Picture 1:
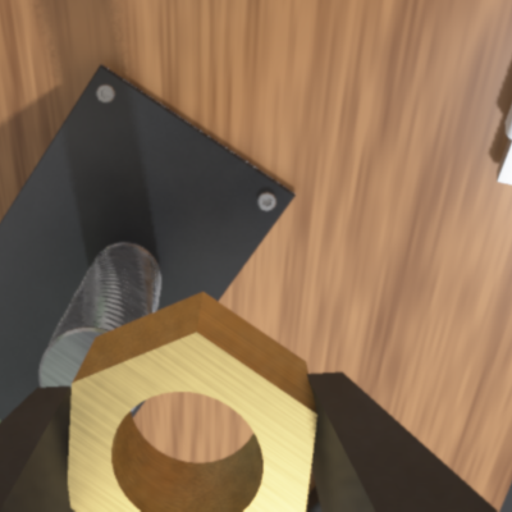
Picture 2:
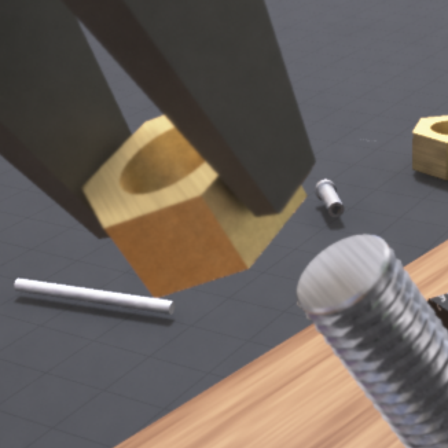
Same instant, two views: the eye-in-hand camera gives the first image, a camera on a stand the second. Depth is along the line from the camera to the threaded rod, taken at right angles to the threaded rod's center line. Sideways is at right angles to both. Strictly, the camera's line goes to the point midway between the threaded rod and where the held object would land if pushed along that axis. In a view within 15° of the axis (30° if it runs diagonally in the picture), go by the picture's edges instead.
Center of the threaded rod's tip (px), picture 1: [90, 379]
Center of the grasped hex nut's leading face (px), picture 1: [193, 403]
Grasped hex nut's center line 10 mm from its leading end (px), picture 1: [189, 435]
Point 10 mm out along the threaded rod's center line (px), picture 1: [82, 403]
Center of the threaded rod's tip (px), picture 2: [340, 270]
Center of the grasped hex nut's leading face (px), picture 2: [217, 226]
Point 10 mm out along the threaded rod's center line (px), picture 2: [312, 231]
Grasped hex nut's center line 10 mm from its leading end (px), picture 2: [190, 185]
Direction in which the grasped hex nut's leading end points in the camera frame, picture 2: [0.41, 0.76, 0.51]
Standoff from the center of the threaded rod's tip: 15.1 mm
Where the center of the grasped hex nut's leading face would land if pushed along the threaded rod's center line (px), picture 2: [260, 283]
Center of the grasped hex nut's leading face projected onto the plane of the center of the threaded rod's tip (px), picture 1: [193, 366]

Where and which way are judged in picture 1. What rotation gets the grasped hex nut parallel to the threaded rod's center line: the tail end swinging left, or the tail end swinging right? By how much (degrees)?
3.3 deg right

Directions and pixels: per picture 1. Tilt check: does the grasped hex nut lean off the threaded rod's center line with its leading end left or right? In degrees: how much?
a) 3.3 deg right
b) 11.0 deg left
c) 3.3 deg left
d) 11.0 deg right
a

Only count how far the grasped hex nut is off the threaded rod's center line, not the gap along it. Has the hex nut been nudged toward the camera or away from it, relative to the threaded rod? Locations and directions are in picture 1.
Toward it

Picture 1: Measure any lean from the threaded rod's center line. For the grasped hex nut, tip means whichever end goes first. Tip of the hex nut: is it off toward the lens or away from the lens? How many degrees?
Toward the lens, 2.8°

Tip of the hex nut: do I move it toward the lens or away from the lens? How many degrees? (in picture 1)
Away from the lens, 2.8°
